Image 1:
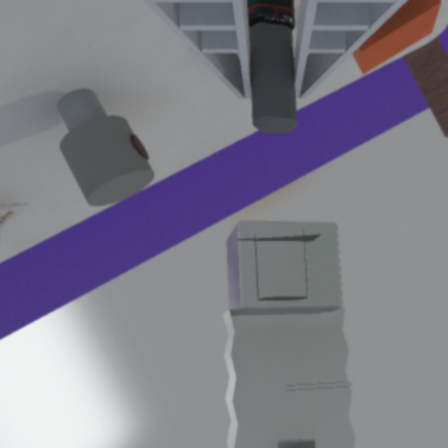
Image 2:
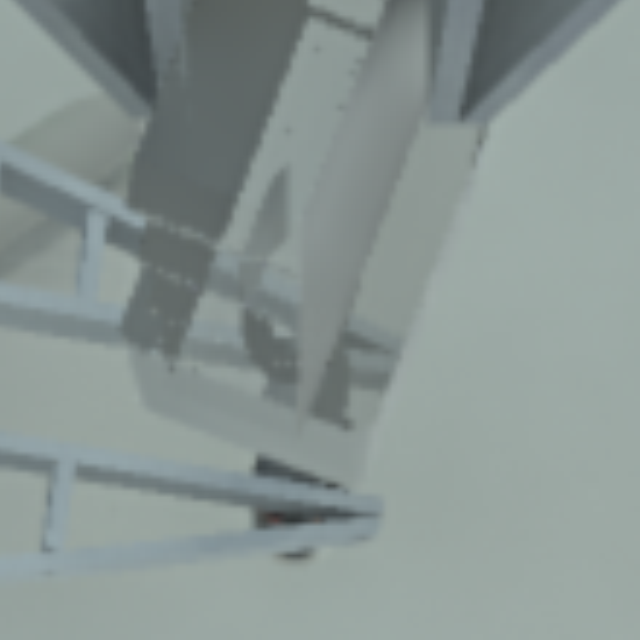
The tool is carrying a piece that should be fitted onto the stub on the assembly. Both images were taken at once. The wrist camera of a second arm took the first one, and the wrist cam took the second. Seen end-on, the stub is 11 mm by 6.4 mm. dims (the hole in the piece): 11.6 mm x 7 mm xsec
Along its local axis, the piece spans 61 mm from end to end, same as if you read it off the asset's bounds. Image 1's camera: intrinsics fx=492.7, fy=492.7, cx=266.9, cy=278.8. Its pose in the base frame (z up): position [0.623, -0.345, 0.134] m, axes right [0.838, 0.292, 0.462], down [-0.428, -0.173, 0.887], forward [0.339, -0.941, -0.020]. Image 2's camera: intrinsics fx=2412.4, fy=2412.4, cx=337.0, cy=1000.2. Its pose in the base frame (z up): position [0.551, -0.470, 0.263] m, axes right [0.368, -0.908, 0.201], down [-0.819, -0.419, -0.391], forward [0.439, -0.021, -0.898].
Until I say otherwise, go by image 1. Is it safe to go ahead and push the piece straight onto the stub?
Yes. It's lined up and straight, so slide it straight on.

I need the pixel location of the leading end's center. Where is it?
(279, 231)

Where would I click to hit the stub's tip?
(275, 130)

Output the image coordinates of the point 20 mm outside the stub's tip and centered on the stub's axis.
(278, 210)

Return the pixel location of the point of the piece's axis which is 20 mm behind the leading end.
(283, 318)

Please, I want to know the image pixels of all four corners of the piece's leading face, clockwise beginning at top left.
(238, 219), (338, 221), (312, 241), (225, 240)

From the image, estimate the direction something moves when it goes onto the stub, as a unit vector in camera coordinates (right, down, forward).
[-0.04, -0.98, 0.17]

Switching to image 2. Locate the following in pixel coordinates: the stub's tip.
(302, 388)

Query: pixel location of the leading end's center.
(302, 307)

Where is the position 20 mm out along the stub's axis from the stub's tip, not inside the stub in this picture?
(303, 324)

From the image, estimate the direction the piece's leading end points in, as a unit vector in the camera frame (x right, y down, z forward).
[-0.02, -0.01, 1.00]

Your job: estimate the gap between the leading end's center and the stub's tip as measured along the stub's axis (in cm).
2.5

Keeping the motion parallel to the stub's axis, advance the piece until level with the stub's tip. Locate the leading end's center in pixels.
(301, 389)

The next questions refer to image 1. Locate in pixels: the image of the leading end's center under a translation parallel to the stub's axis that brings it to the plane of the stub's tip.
(274, 130)
